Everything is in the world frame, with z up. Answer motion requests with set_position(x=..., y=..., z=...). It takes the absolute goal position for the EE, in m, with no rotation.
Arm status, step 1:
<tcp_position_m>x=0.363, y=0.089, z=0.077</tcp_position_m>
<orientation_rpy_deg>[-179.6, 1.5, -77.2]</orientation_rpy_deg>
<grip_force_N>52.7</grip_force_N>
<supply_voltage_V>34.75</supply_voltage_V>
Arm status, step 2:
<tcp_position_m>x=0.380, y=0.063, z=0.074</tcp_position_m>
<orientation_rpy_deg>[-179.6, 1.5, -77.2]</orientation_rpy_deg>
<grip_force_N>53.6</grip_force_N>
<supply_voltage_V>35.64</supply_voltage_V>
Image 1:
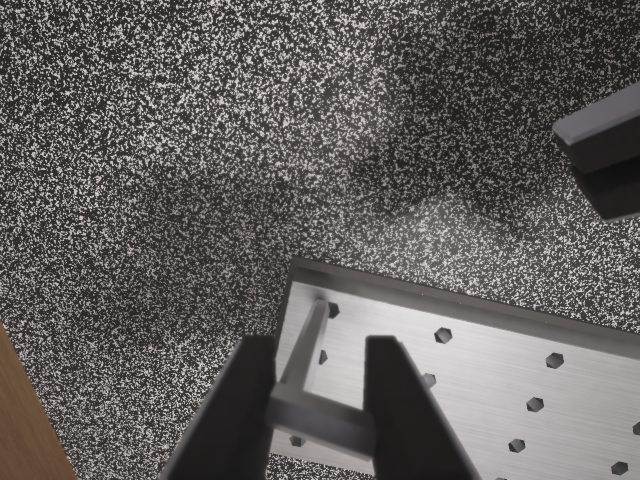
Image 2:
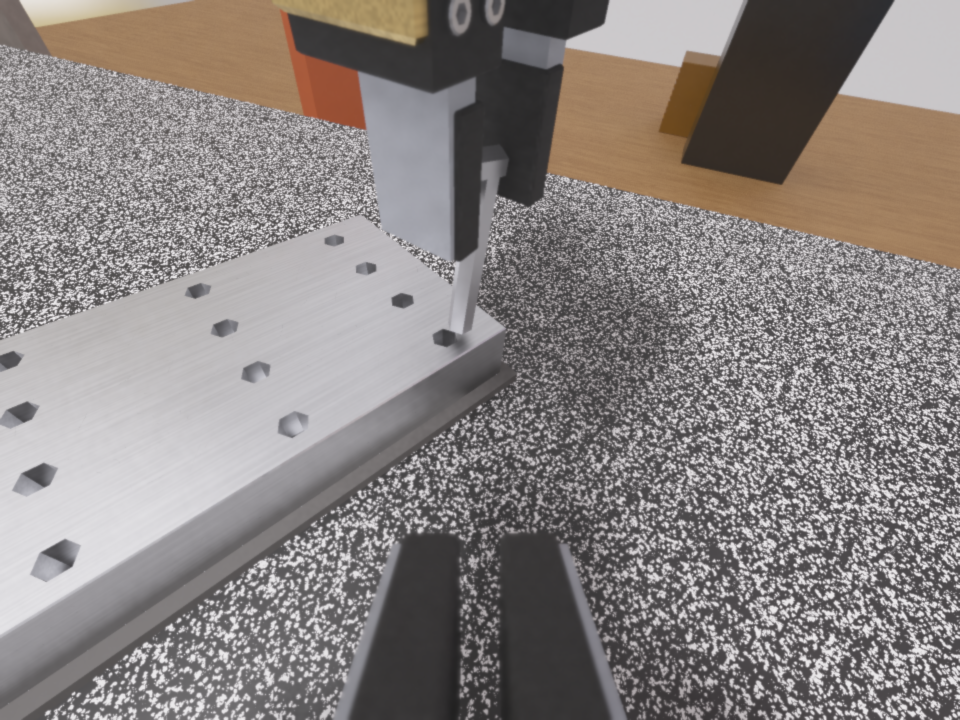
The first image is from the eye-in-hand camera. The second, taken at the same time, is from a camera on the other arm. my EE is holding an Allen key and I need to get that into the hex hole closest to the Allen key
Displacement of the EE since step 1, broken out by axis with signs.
x=0.017, y=-0.026, z=-0.003

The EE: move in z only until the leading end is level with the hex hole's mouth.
set_position(x=0.380, y=0.063, z=0.071)
